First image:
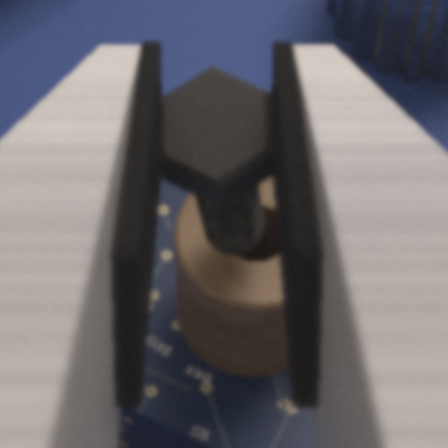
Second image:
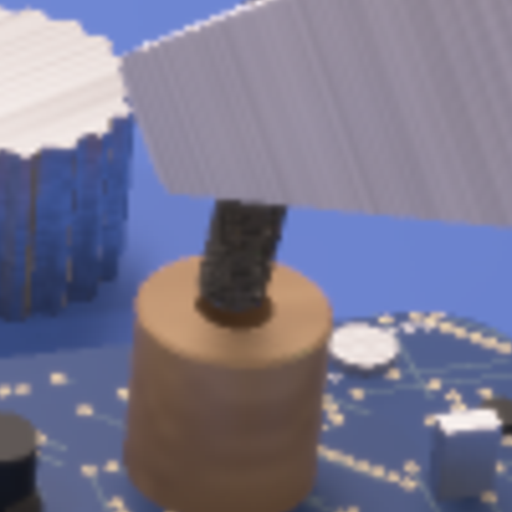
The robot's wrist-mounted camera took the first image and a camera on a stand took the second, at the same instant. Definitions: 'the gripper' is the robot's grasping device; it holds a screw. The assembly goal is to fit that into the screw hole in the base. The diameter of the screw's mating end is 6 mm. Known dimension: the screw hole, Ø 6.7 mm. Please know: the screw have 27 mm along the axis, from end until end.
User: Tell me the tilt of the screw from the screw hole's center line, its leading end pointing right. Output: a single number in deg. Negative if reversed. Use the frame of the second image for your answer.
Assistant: -5
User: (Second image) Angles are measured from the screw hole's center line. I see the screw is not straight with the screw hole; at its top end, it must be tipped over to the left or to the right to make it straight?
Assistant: It must be tipped to the left.
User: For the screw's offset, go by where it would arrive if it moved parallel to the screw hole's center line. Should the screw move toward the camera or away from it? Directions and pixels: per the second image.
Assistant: away
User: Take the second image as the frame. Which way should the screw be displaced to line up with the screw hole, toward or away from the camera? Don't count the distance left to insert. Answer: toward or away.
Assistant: away
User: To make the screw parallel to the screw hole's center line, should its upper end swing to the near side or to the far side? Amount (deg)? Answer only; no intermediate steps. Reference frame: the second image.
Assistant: Far side, 12 degrees
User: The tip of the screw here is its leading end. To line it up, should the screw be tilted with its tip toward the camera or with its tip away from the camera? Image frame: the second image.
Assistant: Tilt it 12° with its tip toward the camera.
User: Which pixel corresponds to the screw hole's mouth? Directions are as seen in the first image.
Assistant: (256, 232)
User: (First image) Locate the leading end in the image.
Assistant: (233, 227)
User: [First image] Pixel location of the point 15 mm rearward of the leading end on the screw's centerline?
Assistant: (224, 175)
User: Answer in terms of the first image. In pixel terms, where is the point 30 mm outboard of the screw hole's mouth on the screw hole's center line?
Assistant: (269, 55)
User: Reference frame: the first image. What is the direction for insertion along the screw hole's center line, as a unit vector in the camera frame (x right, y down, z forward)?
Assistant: [-0.02, 0.57, 0.82]
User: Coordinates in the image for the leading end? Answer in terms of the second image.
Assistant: (231, 286)
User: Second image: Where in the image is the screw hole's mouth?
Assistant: (235, 306)
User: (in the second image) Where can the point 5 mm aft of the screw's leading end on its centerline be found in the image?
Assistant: (241, 245)
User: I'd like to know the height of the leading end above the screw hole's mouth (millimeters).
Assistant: 4 mm
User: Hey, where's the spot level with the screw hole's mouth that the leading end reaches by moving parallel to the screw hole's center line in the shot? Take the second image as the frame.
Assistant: (227, 325)
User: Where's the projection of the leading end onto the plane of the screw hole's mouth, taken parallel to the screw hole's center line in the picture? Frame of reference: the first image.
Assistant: (232, 246)
